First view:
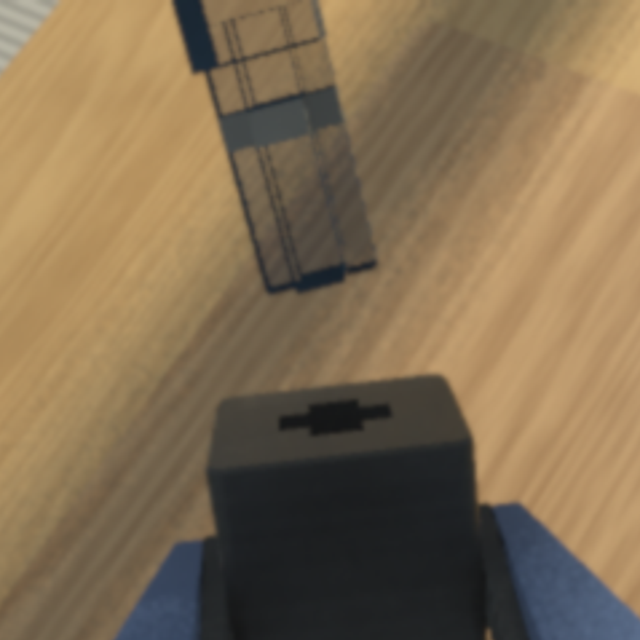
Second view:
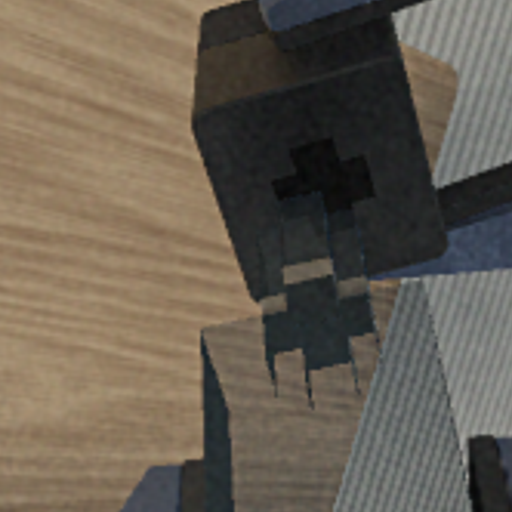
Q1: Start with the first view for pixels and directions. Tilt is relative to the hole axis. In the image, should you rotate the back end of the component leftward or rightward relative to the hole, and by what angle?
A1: Rightward, 8°

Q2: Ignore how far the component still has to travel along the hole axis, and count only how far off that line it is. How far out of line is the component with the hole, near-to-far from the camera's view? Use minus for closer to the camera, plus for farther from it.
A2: +2 mm
